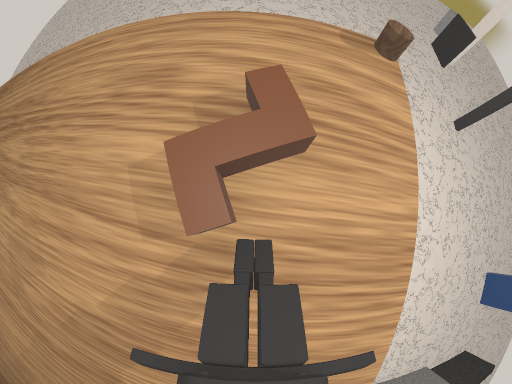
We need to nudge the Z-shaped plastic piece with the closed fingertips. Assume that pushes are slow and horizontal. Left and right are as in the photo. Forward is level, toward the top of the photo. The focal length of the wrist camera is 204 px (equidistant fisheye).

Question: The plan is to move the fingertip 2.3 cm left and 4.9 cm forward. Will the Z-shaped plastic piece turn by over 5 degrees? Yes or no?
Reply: Yes
